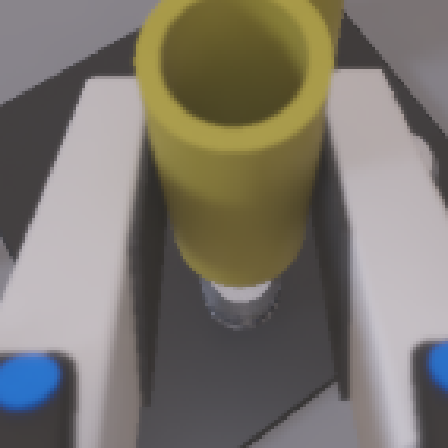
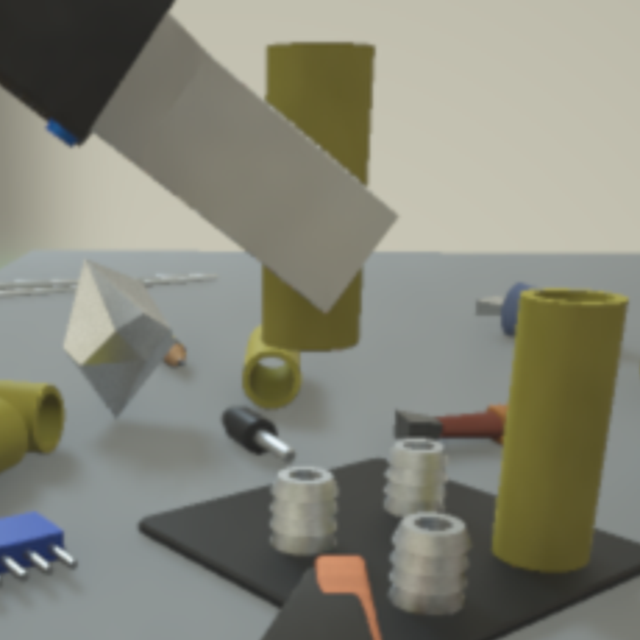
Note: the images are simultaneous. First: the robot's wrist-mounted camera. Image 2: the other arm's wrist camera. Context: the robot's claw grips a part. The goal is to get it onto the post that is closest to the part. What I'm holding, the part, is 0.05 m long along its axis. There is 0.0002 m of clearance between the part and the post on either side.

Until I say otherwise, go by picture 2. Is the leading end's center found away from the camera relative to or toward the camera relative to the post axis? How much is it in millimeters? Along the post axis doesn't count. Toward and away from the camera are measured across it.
0.0 mm
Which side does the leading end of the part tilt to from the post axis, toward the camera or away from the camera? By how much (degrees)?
0°
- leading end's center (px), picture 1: (239, 218)
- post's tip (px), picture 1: (240, 267)
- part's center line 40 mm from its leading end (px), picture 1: (235, 100)
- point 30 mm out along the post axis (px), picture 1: (238, 209)
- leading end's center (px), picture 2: (310, 342)
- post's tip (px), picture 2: (305, 475)
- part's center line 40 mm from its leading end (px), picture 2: (318, 110)
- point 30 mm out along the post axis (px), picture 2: (310, 321)
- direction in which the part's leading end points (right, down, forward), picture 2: [0.00, 0.93, 0.37]
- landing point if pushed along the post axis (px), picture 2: (305, 475)
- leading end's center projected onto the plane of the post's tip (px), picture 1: (240, 267)
